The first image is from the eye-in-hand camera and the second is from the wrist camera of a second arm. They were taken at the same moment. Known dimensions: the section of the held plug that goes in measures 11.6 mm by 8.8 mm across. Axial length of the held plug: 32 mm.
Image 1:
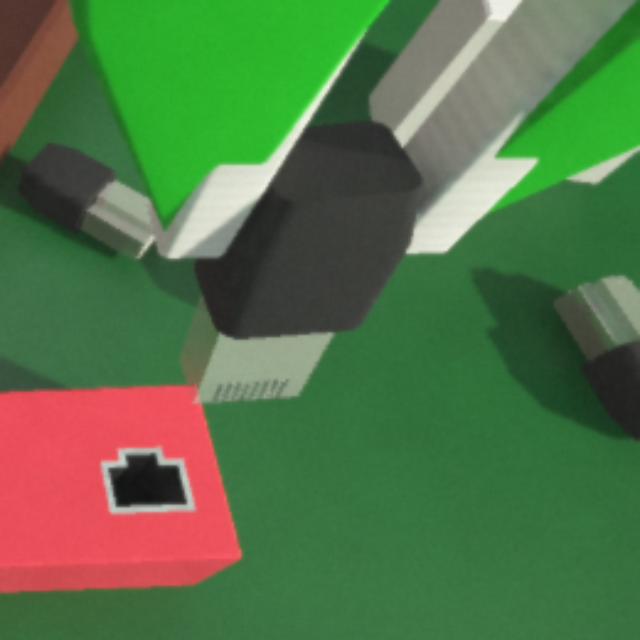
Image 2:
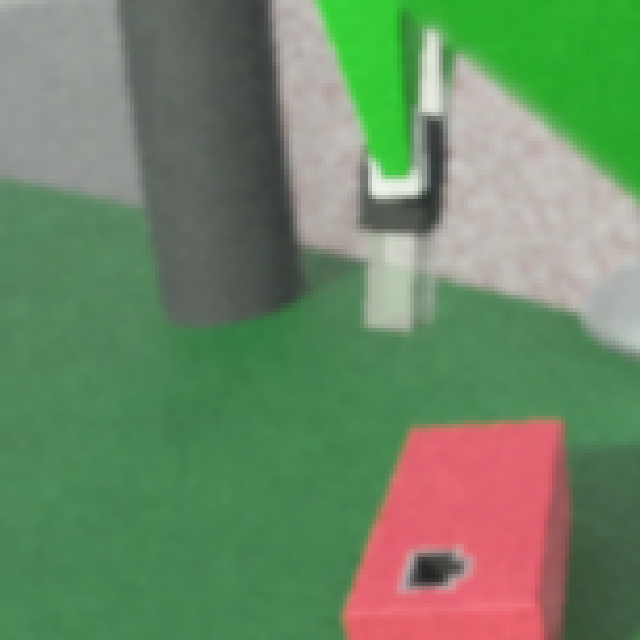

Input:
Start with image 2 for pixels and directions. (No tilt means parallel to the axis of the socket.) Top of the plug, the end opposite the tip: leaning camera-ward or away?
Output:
Away
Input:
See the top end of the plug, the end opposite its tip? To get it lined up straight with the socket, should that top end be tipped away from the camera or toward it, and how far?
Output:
Toward the camera, 5 degrees.
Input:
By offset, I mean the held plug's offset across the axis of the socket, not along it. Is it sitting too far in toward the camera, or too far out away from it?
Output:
Too far out away from it
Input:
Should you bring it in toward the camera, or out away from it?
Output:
In toward the camera
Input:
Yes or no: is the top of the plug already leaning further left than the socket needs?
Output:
no
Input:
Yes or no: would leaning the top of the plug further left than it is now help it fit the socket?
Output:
yes
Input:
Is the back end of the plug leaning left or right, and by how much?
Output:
Right, 10°
